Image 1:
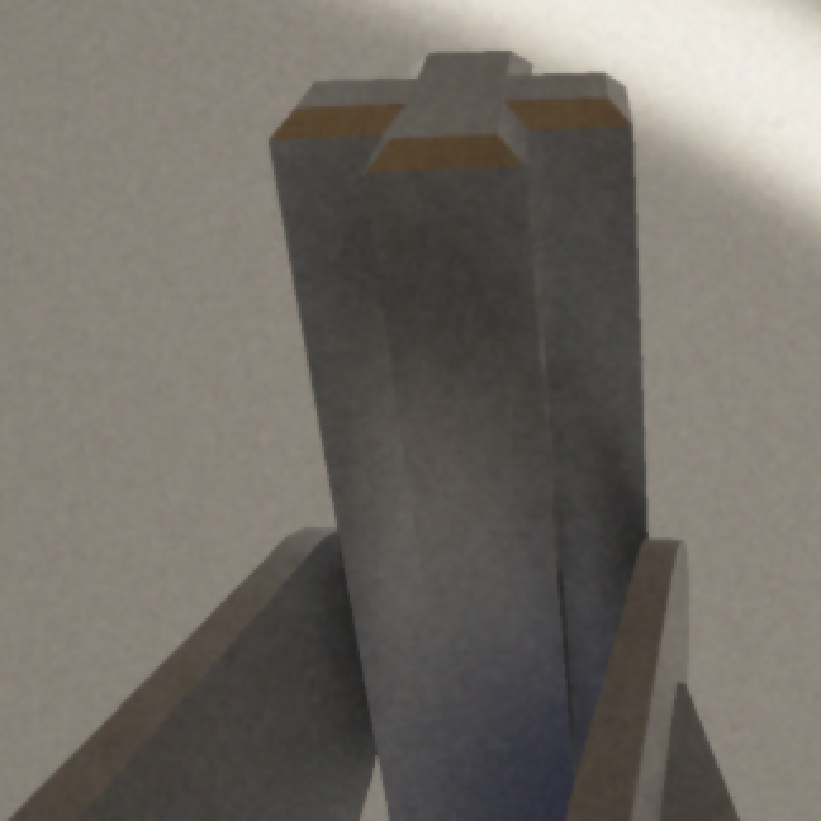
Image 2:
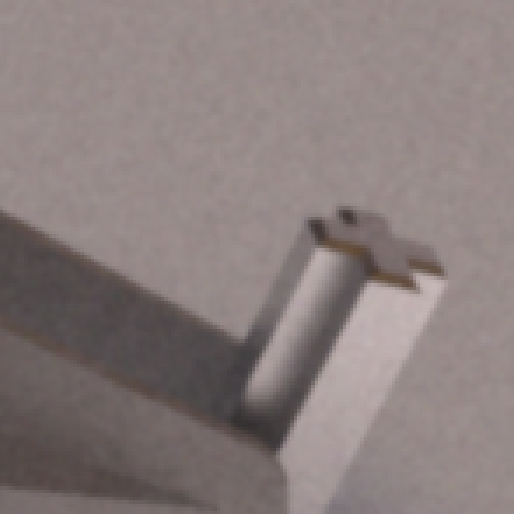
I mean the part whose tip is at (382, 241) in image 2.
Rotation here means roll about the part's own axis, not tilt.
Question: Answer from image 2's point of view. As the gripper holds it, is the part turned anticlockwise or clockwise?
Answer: anticlockwise
